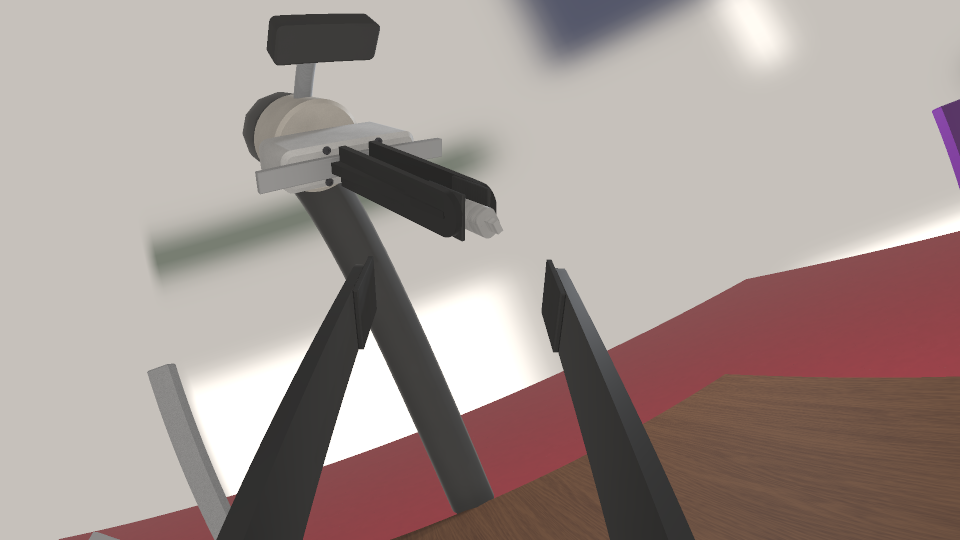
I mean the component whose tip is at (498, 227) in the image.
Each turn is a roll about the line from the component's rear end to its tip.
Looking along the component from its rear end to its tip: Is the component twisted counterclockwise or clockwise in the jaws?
clockwise
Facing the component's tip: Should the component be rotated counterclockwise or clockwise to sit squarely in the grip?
clockwise
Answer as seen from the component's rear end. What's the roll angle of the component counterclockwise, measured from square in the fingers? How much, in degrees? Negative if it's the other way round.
-27.8
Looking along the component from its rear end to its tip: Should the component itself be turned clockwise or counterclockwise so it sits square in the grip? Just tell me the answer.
counterclockwise
